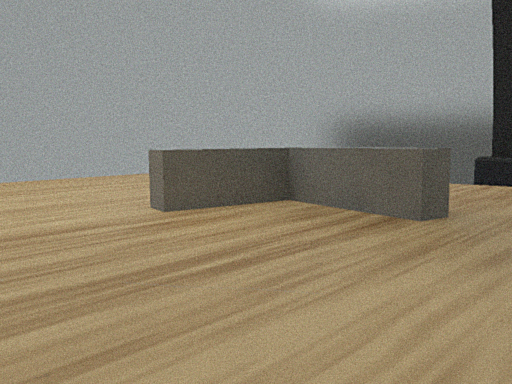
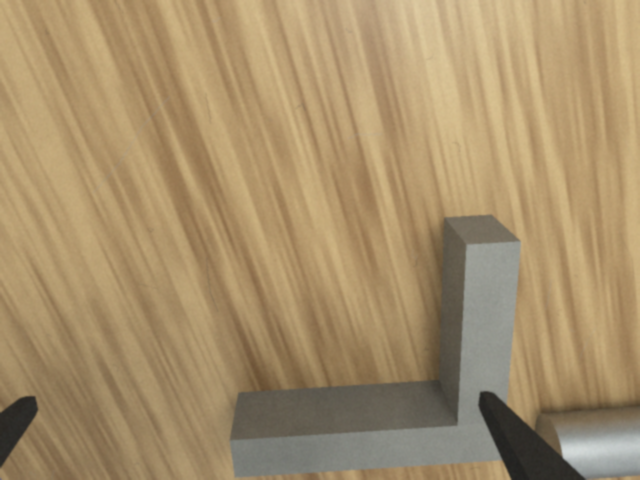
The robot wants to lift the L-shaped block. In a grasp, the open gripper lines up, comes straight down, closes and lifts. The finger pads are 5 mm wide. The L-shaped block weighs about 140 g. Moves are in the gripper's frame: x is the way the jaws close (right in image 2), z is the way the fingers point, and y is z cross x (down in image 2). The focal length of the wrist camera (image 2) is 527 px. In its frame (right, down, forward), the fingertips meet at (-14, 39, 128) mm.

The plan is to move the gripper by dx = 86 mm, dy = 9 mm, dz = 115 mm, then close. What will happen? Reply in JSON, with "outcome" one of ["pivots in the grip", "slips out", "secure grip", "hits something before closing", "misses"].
{"outcome": "secure grip"}
